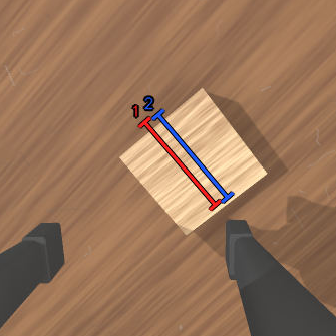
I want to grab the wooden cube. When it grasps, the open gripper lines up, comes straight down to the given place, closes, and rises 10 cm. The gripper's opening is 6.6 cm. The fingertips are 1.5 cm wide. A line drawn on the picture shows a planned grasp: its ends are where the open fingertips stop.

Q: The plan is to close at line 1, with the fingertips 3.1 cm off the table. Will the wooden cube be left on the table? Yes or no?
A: No
